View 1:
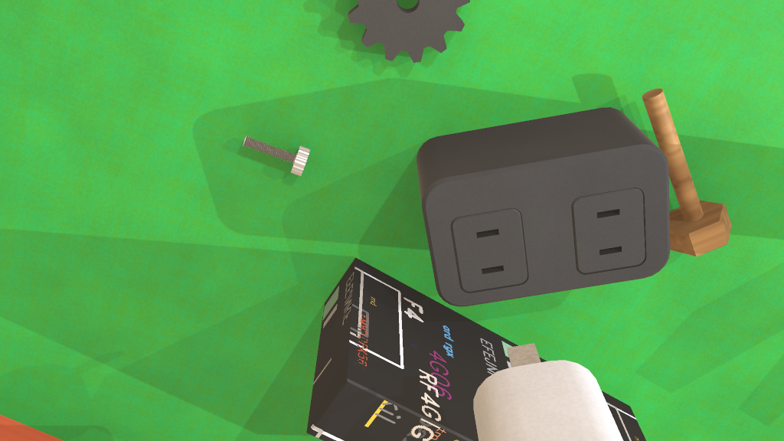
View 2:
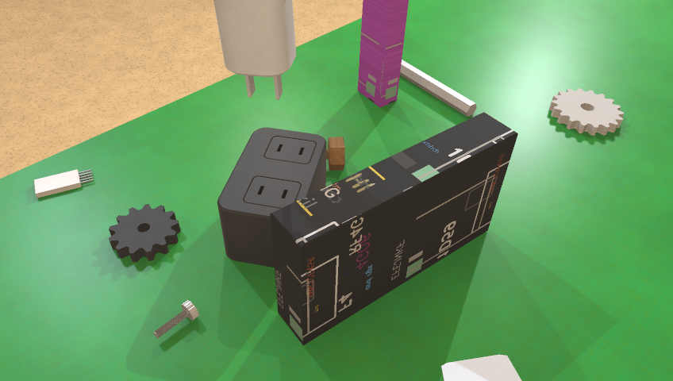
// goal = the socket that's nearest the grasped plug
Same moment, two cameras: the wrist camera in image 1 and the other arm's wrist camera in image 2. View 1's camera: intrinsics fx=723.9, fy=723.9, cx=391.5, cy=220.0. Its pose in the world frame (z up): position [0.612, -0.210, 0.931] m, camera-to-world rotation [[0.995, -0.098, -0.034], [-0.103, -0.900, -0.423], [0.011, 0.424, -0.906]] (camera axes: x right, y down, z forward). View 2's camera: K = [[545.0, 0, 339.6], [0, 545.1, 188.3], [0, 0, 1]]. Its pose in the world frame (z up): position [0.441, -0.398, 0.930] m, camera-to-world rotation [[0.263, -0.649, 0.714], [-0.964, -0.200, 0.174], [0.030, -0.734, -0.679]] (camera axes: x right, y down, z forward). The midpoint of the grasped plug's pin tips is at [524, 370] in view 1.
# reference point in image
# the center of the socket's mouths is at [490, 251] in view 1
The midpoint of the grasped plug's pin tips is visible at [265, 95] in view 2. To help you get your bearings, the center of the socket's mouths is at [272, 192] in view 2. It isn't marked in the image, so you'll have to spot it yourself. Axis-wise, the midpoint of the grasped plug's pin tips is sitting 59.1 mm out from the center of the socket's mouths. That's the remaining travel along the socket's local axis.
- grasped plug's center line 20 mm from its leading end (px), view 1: [540, 426]
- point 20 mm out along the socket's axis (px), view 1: [499, 284]
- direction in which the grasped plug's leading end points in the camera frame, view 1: [0.00, -0.38, 0.92]
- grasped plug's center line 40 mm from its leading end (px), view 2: [254, 9]
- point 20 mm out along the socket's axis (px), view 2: [270, 162]
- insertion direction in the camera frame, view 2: [-0.03, 0.73, 0.68]
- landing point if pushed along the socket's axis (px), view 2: [272, 192]
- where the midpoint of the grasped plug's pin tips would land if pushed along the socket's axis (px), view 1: [490, 251]
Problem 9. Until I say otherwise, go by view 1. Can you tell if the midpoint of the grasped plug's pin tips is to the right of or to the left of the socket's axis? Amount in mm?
0 mm
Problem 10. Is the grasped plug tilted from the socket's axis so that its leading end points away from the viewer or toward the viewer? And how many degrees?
away, 3°
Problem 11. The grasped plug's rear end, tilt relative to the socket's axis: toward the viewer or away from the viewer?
toward
